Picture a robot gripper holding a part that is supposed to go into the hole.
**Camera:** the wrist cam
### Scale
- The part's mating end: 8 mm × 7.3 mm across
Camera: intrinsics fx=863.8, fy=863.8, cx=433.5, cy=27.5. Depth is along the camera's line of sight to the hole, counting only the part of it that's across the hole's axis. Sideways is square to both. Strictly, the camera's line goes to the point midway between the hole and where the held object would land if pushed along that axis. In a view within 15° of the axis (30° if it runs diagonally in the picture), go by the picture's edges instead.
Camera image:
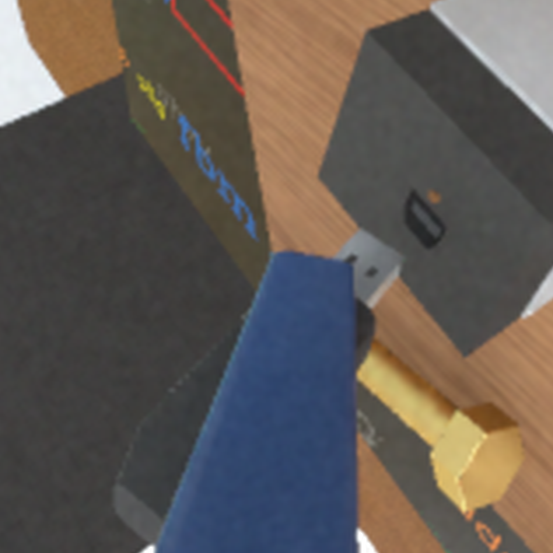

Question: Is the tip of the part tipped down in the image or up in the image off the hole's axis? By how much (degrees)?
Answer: 16 deg up

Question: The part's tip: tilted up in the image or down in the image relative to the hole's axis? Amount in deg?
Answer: 16 deg up

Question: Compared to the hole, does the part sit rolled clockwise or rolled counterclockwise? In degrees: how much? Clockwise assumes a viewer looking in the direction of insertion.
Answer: Can't tell exactly from this view: probably between 2 deg clockwise and 27 deg counterclockwise. A closer look or another angle would help.
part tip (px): (378, 256)
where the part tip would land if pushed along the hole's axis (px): (427, 228)
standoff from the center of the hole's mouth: 10 mm
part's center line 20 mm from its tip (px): (296, 351)
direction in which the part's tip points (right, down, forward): [0.50, -0.43, 0.75]
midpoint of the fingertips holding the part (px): (301, 310)

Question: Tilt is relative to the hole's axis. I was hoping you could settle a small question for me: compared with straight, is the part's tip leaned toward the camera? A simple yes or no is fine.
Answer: No

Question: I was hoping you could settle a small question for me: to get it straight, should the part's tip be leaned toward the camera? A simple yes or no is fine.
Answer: Yes
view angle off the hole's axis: 56 deg

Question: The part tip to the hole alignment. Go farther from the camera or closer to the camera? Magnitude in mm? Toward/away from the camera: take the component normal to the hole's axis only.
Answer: 0 mm
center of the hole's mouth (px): (422, 222)
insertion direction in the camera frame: [0.72, -0.26, 0.65]
